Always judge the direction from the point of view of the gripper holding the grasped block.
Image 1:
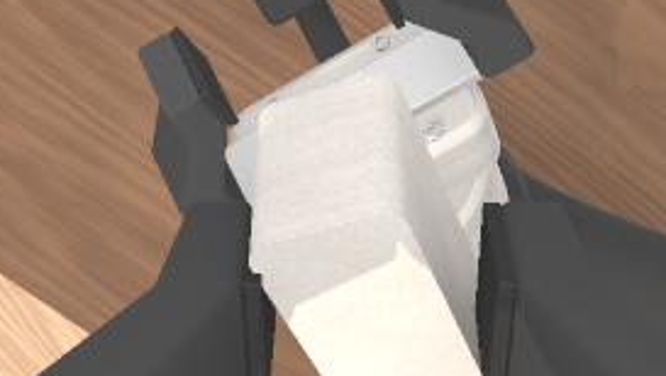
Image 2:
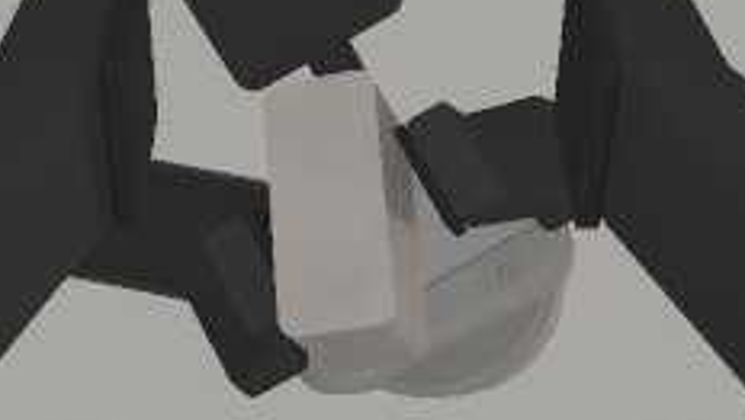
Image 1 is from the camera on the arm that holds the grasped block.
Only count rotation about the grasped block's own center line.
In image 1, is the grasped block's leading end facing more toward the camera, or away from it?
away
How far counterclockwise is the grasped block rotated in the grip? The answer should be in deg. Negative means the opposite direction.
21
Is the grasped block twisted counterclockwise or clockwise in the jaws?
counterclockwise
